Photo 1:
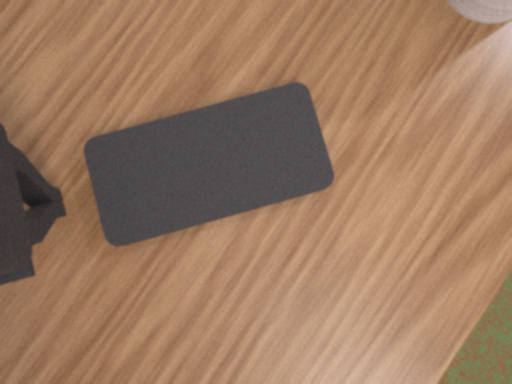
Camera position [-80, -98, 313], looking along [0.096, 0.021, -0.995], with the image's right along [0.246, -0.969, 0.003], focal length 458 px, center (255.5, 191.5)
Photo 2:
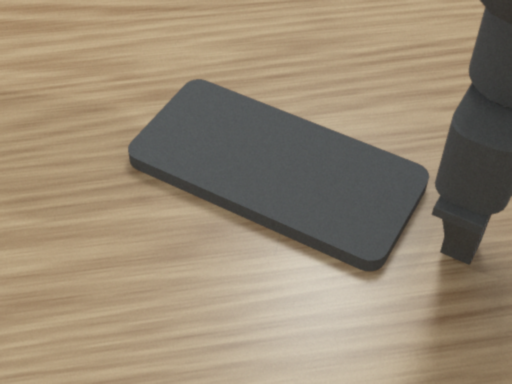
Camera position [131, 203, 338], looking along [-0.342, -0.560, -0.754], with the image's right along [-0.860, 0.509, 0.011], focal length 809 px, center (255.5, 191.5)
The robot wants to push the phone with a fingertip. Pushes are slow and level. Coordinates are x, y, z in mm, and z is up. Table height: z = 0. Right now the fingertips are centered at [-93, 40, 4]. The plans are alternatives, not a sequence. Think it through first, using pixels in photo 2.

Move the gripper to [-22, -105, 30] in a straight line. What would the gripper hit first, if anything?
Path of the gripper's tip: [460, 246] to [205, 92]
Height above the table: 4 mm to 30 mm
After 24 mm, a finger hits the phone at [401, 225].
Answer: The phone

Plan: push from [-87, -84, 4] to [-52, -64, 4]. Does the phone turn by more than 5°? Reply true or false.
Center of mass: [276, 166]
Path: [318, 108] to [287, 149]
Looking along the push, its line passes 1 mm right of the center of mass.
That leaves almost no lever to turn it.
Answer: false

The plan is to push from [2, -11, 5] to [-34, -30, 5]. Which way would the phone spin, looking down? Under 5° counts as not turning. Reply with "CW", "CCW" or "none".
Center of mass: [276, 166]
Path: [253, 251] to [291, 199]
Looking along the push, its line passes 19 mm right of the center of mass.
Pushing on the right turns it counterclockwise.
Answer: CCW

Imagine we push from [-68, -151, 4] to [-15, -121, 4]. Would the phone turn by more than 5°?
Center of mass: [276, 166]
Path: [235, 56] to [184, 112]
Looking along the push, its line passes 69 mm right of the center of mass.
Pushing on the right turns it counterclockwise.
Answer: Yes.

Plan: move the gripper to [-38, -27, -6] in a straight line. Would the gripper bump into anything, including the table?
Path of the gripper's tip: [460, 246] to [300, 213]
Height above the table: 4 mm to -6 mm
After 24 mm, a finger hits the phone at [396, 235].
Answer: Yes

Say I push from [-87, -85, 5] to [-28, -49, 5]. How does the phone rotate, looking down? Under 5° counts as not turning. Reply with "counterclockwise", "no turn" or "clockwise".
Center of mass: [276, 166]
Path: [318, 106] to [264, 181]
The line of the push goes through the center of mass.
That leaves almost no lever to turn it.
Answer: no turn

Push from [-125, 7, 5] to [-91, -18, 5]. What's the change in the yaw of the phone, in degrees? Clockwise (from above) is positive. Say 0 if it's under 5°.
Center of mass: [276, 166]
Path: [466, 181] to [390, 175]
The line of the push goes through the center of mass.
That leaves almost no lever to turn it.
Answer: 0

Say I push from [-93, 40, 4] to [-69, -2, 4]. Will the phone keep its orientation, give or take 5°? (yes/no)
Center of mass: [276, 166]
Path: [460, 246] to [374, 209]
Looking along the push, its line passes 1 mm left of the center of mass.
That leaves almost no lever to turn it.
Answer: yes
